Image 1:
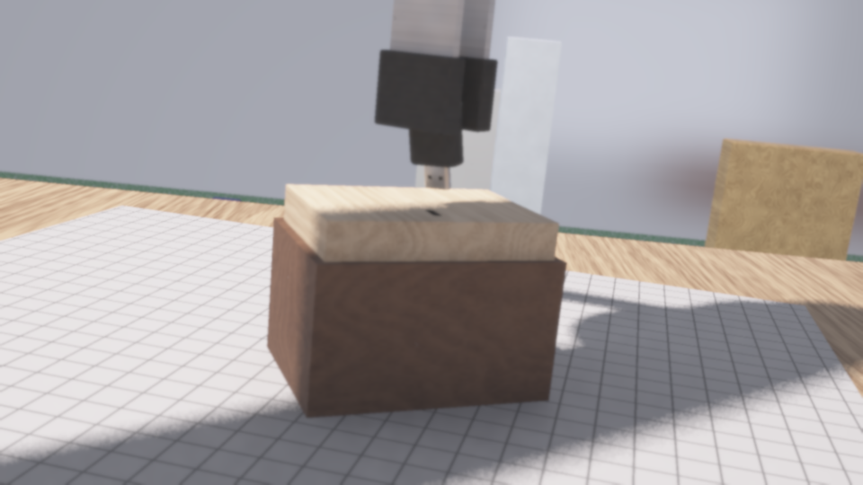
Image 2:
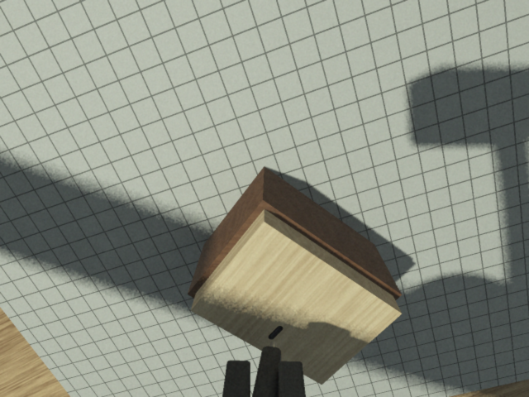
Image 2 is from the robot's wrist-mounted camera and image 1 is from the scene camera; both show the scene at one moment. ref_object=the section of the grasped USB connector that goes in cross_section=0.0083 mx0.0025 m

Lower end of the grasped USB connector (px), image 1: (438, 188)
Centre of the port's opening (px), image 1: (433, 212)
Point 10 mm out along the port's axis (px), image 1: (436, 178)
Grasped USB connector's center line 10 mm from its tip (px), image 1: (436, 153)
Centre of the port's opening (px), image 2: (275, 332)
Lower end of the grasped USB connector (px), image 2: (273, 349)
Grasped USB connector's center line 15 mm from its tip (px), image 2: (268, 378)
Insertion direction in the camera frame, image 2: [0.01, -0.39, 0.92]
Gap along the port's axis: 7 mm
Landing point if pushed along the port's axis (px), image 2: (273, 335)
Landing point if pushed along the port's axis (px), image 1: (435, 214)
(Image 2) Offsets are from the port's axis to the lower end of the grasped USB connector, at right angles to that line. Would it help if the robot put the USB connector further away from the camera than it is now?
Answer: No
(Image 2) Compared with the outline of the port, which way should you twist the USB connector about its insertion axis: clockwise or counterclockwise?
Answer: Twist it clockwise.
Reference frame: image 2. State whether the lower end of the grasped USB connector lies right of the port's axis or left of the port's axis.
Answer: Left
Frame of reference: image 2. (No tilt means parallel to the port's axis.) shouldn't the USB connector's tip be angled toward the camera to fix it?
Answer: yes
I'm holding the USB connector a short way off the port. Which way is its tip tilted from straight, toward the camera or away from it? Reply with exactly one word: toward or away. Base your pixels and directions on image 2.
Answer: away
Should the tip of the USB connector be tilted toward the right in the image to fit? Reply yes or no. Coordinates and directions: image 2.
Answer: no
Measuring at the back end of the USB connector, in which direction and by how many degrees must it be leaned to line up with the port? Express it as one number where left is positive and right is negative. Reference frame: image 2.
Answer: -7°
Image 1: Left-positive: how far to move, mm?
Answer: 1 mm
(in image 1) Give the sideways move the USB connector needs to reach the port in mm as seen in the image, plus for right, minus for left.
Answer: -1 mm
